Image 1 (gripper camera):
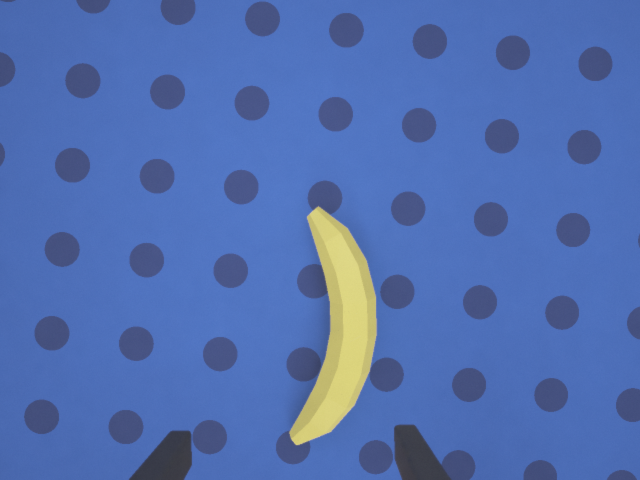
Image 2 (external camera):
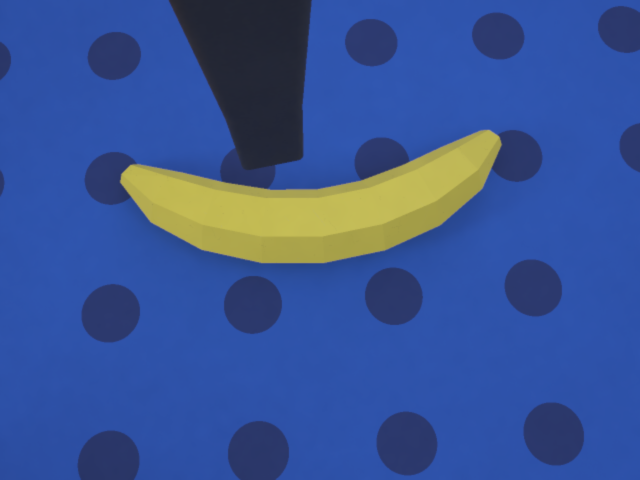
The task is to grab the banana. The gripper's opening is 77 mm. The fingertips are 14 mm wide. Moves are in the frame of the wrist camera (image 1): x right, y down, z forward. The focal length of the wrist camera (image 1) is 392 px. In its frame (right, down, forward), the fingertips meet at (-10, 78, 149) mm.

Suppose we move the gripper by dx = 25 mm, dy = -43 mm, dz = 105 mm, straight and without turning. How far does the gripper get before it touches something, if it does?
All the way

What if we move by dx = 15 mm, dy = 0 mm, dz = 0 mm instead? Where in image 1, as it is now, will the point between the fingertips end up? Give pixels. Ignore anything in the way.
(333, 446)

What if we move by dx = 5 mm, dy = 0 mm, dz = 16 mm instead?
(306, 426)

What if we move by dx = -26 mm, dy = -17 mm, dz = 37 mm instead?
(243, 370)

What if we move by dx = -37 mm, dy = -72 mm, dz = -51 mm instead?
(131, 265)

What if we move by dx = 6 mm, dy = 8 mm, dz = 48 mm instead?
(310, 412)

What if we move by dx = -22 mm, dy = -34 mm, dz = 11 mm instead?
(241, 349)
